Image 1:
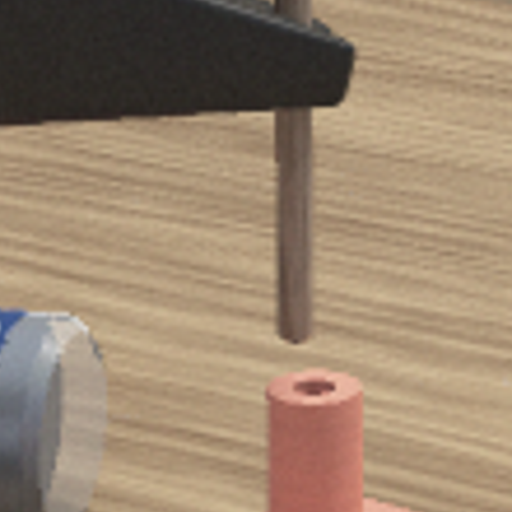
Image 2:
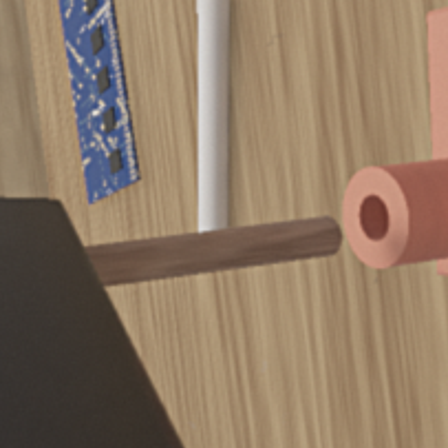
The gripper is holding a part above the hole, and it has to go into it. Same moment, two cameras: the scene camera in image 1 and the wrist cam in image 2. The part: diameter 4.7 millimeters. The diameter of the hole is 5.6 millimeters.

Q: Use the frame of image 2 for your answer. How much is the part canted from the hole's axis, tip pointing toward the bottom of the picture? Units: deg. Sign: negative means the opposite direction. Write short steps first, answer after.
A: Tip at (334, 235)
20 mm back along its center line: (172, 256)
If it were straight, that would be at (172, 256)
The difference has a component of 0.5 px toward the top of the picture
At about 9.16 px/mm, that's 0.5 / 9.16 = 0.1 mm
Its back end leans asin(0.1 / 20) = 0° that way
Final answer: 0
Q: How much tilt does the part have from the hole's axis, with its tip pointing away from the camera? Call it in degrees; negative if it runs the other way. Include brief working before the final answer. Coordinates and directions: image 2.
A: Tip at (334, 235)
20 mm back along its center line: (172, 256)
If it were straight, that would be at (172, 256)
The difference has a component of 0.0 px nearer to the camera
At about 3.65 px/mm, that's 0.0 / 3.65 = 0.0 mm
Its back end leans asin(0.0 / 20) = 0° that way
Final answer: 0
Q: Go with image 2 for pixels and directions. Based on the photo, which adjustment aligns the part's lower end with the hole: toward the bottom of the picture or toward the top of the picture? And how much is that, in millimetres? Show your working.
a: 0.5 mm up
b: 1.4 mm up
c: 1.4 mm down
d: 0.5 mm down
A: Tip at (334, 235), hole at (373, 217)
Gap along the axis ≈ 6.7 mm
Pushed straight in, it lands at (385, 228)
Its miss has a component of 11.7 px toward the bottom of the picture
Scale that way ≈ 8.55 px/mm
Offset = 11.7 / 8.55 = 1.4 mm
Final answer: b
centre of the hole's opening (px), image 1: (314, 387)
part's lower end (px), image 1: (296, 339)
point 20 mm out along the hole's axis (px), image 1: (312, 236)
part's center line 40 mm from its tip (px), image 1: (293, 32)
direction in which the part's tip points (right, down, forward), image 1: [0.00, 0.98, 0.21]
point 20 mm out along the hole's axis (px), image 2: (219, 238)
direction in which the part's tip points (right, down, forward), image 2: [0.97, -0.12, 0.21]
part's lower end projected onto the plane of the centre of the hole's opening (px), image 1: (297, 389)
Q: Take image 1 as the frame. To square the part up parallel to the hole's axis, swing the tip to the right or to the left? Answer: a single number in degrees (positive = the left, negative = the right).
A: 0
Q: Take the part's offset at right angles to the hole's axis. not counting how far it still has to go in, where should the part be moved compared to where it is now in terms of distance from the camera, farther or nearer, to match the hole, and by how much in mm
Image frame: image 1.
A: farther, 0.8 mm
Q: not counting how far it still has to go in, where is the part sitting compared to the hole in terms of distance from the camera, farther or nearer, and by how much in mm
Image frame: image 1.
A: nearer, 0.8 mm
